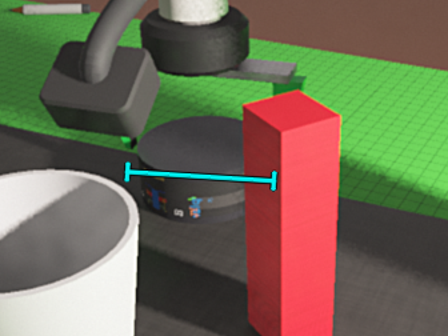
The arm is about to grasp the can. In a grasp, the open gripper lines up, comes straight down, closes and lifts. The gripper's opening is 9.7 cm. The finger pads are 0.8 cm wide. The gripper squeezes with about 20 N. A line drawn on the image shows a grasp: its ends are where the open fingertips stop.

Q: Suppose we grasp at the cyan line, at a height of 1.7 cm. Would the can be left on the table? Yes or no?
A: No
